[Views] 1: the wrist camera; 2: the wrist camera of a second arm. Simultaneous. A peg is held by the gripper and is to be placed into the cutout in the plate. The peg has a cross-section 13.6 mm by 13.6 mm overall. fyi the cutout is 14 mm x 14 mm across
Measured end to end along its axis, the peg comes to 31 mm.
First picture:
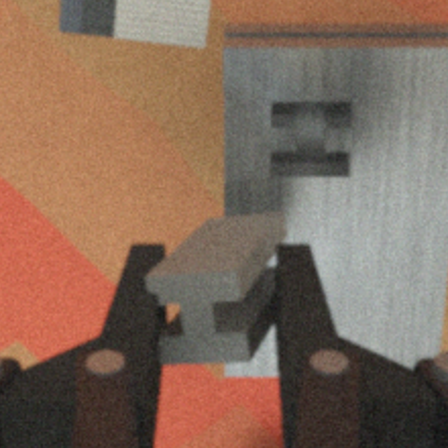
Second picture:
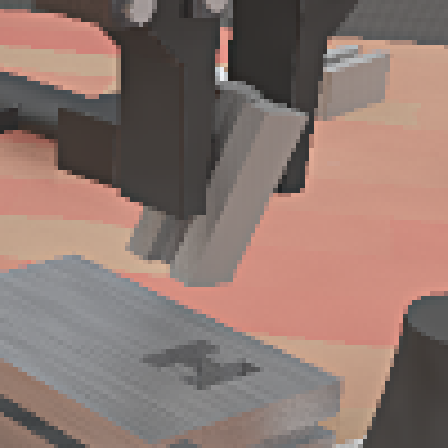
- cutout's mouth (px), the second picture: [200, 364]
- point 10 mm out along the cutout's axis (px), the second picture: [207, 306]
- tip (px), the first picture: [251, 253]
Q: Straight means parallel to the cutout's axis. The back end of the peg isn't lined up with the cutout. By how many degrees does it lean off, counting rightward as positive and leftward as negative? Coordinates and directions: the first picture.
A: -14°
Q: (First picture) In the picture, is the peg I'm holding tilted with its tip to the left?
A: No
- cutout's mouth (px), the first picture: [311, 140]
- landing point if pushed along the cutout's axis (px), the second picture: [173, 315]
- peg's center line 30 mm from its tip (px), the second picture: [252, 103]
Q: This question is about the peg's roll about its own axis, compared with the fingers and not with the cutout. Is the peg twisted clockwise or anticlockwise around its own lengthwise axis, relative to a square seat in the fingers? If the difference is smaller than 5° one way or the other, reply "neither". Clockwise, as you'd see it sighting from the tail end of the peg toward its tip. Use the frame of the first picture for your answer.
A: anticlockwise
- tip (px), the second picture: [178, 267]
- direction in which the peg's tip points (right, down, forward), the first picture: [0.27, -0.23, 0.94]
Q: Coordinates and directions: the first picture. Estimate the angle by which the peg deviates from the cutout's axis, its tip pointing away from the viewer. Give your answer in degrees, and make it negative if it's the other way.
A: 12
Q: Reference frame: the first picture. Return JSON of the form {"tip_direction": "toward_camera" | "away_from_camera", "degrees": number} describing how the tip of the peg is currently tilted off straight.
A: {"tip_direction": "away_from_camera", "degrees": 12}
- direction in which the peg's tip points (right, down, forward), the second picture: [-0.33, 0.86, 0.39]
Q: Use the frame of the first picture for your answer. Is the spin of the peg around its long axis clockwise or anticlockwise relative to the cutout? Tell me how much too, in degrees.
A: anticlockwise, 11°
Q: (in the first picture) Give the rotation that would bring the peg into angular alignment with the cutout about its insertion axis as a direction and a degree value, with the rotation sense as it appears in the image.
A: clockwise 11 deg
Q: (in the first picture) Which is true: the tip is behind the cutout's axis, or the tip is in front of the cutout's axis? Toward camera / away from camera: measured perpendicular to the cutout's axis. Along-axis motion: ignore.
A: behind
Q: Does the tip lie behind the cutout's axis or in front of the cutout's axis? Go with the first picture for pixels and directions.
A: behind
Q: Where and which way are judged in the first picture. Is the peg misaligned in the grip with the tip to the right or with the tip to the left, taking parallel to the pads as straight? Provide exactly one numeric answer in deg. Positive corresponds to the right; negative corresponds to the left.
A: 15
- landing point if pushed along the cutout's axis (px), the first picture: [250, 229]
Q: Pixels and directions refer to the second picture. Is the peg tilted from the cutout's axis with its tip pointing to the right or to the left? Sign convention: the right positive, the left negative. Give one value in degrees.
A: -18
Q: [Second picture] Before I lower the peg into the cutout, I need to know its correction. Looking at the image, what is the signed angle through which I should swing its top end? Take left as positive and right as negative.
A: 18°
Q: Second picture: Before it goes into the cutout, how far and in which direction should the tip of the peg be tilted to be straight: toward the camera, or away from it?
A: 4° away from the camera
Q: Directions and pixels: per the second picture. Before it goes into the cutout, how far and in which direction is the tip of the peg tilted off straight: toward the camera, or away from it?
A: 4° toward the camera
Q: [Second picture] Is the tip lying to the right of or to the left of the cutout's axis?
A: left
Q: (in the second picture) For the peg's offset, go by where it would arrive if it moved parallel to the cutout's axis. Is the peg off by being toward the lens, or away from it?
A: Away from the lens, 19.5 mm.
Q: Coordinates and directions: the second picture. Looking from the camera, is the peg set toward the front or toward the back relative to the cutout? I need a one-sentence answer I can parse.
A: It is set toward the back.
